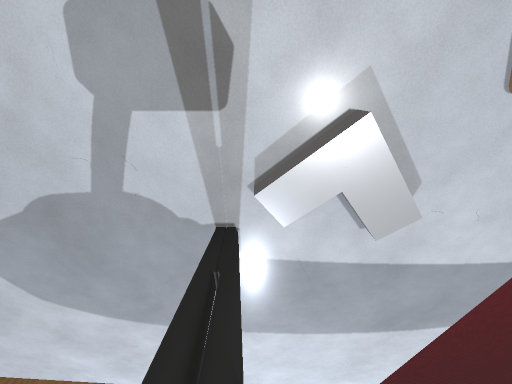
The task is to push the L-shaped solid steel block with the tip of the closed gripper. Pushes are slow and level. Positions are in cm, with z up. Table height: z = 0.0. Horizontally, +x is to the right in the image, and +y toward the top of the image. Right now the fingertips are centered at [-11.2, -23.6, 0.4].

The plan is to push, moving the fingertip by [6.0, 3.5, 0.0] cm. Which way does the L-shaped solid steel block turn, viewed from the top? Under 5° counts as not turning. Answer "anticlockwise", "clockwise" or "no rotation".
no rotation
